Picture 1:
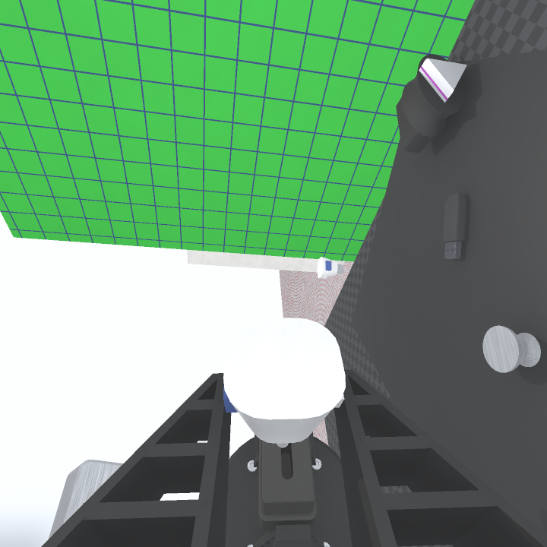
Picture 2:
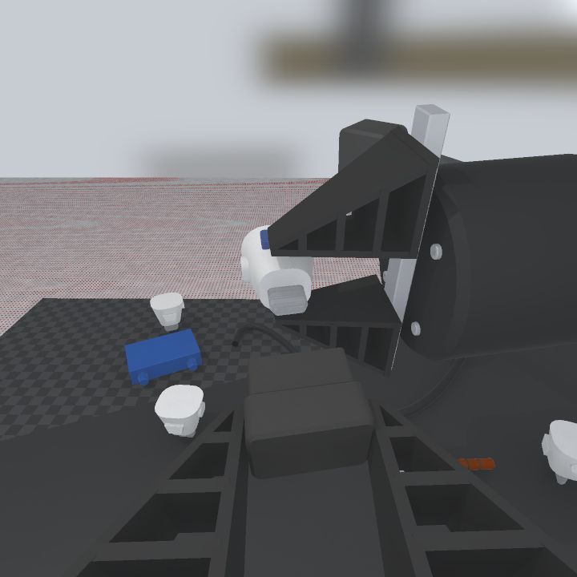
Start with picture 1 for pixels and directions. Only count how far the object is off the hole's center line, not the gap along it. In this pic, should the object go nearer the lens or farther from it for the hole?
Farther

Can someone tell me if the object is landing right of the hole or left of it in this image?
It's landing left of it.
